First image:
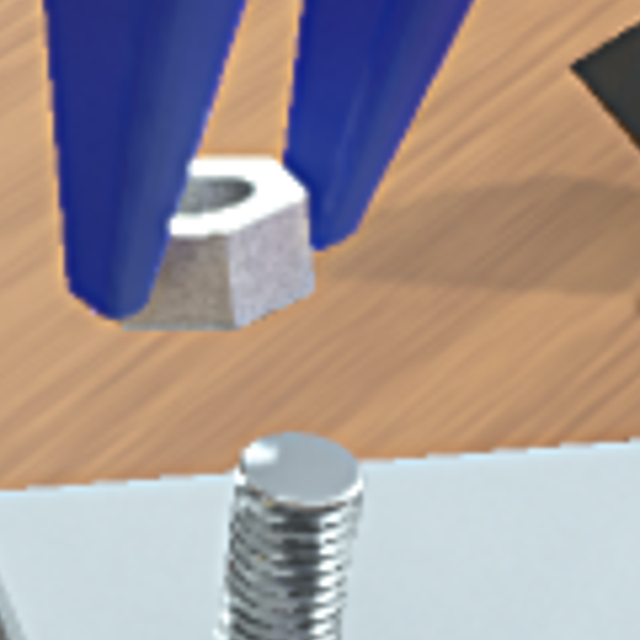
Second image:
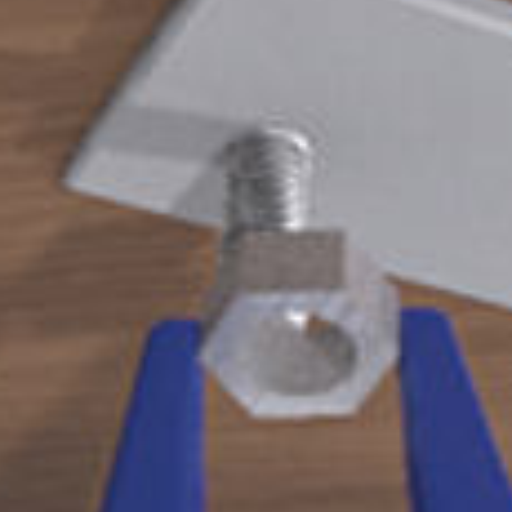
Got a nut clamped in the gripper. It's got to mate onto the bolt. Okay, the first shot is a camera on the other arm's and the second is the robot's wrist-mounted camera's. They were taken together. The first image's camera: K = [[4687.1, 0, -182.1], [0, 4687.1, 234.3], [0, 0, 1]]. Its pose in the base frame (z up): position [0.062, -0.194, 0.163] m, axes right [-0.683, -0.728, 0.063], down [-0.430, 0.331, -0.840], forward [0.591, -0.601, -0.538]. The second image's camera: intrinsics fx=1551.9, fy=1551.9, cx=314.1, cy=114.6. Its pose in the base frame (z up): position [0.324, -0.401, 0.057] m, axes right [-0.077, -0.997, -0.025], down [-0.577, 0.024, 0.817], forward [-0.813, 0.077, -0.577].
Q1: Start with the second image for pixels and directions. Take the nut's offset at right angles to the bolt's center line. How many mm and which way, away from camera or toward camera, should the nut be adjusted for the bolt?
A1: 14 mm away from the camera.

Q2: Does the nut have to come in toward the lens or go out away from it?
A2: out

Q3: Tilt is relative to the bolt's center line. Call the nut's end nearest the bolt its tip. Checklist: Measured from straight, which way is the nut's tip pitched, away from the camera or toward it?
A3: The tip is pitched 17° away from the camera.

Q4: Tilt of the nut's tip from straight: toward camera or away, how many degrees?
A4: Away, 17°
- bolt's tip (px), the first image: (302, 466)
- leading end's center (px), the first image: (201, 295)
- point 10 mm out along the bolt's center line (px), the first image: (321, 332)
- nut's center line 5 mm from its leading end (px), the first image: (194, 222)
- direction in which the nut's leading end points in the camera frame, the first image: [0.13, 0.94, 0.33]
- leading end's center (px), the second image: (300, 290)
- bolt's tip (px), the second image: (259, 329)
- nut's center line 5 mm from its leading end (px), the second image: (298, 338)
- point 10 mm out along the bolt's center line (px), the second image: (253, 440)
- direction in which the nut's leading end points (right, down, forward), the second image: [0.03, -0.61, 0.79]
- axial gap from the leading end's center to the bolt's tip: 4 mm
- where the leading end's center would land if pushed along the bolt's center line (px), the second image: (301, 248)
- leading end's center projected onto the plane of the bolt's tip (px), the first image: (195, 343)

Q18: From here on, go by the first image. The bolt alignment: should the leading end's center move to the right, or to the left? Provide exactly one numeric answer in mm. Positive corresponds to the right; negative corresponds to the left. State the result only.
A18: 8

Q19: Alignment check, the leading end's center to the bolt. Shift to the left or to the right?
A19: right

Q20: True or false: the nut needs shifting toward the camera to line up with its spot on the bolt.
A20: True
